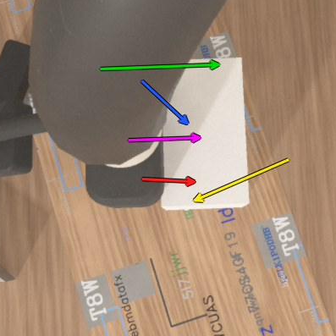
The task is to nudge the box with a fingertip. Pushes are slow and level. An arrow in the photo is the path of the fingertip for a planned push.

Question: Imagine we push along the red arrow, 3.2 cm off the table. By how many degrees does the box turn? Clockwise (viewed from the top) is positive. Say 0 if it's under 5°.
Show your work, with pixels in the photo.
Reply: The push goes from [142, 179] to [193, 181].
In the photo, it goes mostly right.
The center of mass is at [201, 137].
The push's line passes below the center of mass.
Pushing right, below the center of mass, turns it counterclockwise.
Answer: -22
